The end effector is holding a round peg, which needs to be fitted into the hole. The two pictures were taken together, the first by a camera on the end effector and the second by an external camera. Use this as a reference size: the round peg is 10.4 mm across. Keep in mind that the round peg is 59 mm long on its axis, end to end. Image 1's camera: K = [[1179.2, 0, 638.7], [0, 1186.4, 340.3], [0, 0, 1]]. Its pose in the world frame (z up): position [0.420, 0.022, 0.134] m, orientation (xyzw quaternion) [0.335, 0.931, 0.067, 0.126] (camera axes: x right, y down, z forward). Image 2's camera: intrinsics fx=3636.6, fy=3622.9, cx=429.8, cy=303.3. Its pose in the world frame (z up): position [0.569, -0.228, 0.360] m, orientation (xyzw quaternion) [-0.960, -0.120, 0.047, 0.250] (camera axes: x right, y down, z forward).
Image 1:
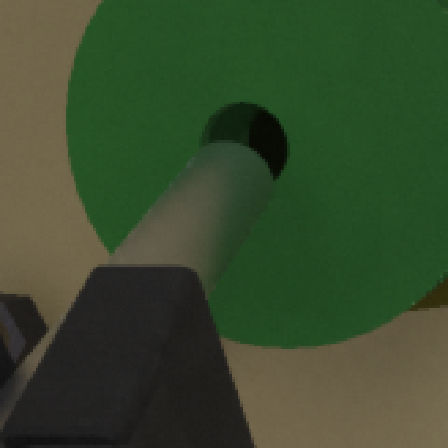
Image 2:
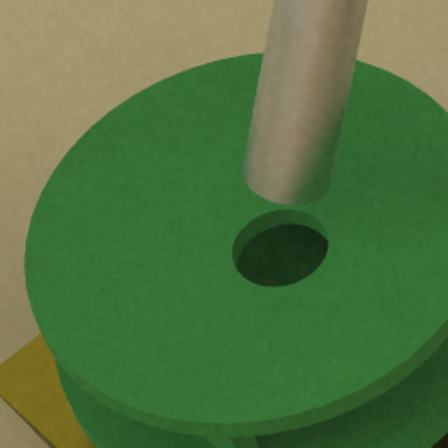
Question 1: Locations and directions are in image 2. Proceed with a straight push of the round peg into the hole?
No. Tilt the round peg's tail end 21 degrees to the left and 7 degrees toward the viewer, pivoting on its tip. Move the round peg 3.1 mm to the left and 2.6 mm toward the viewer. Then guide it straight in.
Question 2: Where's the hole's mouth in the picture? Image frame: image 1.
[244, 147]
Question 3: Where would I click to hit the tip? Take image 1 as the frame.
[232, 180]
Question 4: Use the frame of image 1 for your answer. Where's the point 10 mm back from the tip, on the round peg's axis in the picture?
[205, 216]
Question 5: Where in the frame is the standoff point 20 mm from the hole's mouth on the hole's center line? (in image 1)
[184, 152]
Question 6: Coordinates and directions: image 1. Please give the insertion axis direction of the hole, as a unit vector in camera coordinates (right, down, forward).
[0.02, -0.19, 0.98]
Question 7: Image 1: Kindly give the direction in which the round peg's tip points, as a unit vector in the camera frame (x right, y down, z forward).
[0.03, -0.54, 0.84]
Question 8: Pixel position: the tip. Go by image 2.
[286, 176]
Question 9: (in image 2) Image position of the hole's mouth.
[280, 247]
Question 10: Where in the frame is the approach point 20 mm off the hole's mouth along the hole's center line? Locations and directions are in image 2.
[248, 141]
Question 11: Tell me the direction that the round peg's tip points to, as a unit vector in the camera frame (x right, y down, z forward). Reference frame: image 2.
[-0.17, 0.74, 0.65]
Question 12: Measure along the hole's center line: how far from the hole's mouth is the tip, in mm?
9.2 mm
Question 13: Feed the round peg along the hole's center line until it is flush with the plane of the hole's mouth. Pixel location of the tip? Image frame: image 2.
[300, 224]
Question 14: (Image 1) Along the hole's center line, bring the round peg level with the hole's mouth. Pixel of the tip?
[256, 176]
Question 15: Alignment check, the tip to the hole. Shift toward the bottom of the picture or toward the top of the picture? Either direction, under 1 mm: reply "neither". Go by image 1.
Up
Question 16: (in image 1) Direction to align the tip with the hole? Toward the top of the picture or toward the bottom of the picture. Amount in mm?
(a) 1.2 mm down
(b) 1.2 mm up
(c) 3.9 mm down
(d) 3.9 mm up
d
